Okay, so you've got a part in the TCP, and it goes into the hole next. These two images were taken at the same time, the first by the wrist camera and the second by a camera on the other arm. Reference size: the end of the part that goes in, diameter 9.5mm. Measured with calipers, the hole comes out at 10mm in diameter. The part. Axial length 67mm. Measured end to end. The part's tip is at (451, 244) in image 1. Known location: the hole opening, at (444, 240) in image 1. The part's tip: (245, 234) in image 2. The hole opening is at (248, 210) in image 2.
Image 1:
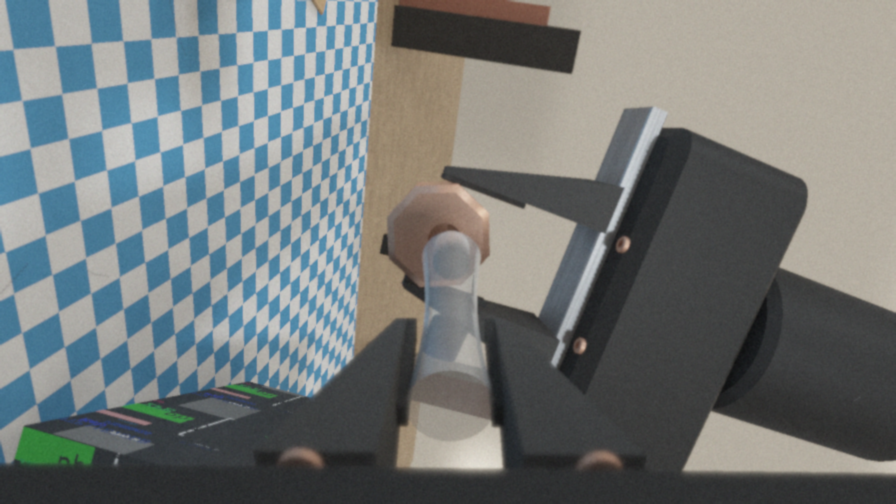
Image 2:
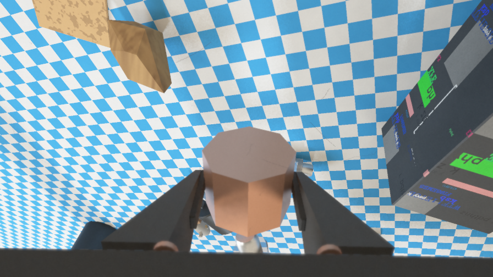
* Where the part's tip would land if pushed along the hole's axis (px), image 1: (450, 238)
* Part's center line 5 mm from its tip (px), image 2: (248, 243)
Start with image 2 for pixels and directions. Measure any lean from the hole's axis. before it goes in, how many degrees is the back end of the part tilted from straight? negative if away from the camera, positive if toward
+4°
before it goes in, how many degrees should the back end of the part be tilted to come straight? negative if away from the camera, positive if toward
-4°
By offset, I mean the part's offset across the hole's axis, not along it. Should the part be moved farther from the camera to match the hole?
Yes
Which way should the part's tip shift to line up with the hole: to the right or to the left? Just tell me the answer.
Right
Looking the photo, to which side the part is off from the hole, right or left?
Left
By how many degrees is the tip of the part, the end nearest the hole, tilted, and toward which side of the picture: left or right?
15° to the left
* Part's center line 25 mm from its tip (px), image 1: (451, 288)
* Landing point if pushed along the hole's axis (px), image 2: (245, 213)
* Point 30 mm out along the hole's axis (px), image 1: (446, 257)
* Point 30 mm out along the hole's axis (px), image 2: (247, 258)
